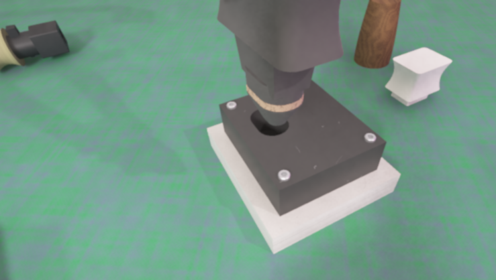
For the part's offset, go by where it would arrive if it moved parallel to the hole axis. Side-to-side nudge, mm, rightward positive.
-2.3 mm
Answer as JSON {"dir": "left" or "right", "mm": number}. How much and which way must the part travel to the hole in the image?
{"dir": "left", "mm": 2.3}
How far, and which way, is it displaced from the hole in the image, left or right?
2.3 mm right
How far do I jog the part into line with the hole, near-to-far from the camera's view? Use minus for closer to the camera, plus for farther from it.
+32.7 mm
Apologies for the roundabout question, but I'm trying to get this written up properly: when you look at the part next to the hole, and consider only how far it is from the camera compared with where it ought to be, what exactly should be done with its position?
Move it farther from the camera
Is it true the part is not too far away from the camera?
Yes
